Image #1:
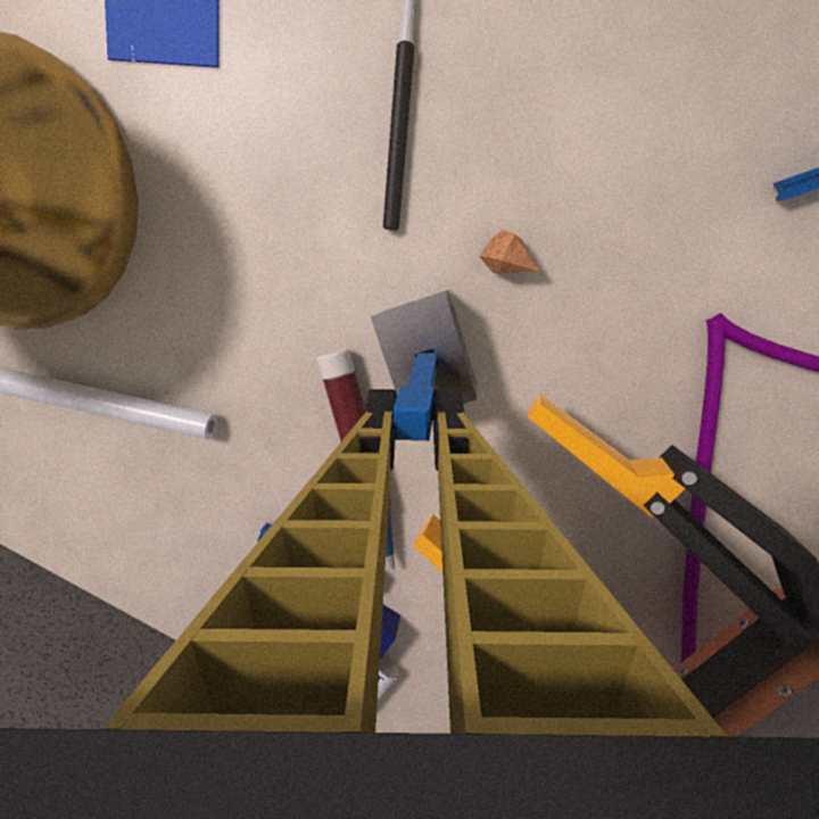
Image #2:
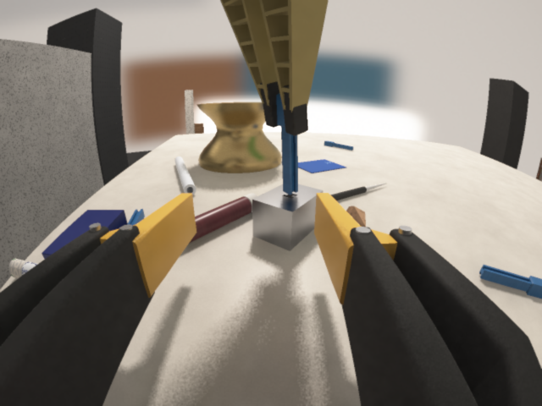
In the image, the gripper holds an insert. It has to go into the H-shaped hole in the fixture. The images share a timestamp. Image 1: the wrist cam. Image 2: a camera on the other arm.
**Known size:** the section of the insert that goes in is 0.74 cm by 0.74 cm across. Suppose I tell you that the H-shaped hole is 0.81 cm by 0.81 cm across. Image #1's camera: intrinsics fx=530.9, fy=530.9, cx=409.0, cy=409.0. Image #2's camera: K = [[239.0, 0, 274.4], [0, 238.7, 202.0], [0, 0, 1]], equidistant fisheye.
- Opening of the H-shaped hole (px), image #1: (426, 360)
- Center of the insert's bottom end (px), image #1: (426, 361)
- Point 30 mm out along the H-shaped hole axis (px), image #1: (419, 375)
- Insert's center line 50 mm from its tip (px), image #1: (416, 404)
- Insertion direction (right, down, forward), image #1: [0.13, -0.26, 0.96]
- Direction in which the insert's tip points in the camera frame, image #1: [0.10, -0.35, 0.93]
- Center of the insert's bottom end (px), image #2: (290, 191)
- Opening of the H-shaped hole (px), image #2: (290, 195)
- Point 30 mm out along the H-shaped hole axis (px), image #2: (292, 153)
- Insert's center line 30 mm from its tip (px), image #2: (289, 150)
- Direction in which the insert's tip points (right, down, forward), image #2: [0.04, 0.87, 0.49]
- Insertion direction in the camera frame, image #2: [-0.02, 0.91, 0.42]
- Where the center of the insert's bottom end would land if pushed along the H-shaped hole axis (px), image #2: (290, 195)
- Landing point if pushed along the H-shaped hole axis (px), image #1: (427, 360)

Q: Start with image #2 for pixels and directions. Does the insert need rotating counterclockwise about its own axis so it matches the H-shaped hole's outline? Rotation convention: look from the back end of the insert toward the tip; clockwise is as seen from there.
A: Yes

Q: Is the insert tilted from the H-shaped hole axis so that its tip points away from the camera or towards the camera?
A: Away

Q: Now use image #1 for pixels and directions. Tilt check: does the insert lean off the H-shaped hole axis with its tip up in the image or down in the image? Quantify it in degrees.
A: Up, 6°

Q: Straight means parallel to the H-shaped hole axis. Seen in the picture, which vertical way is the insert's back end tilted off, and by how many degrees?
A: Down, 6°
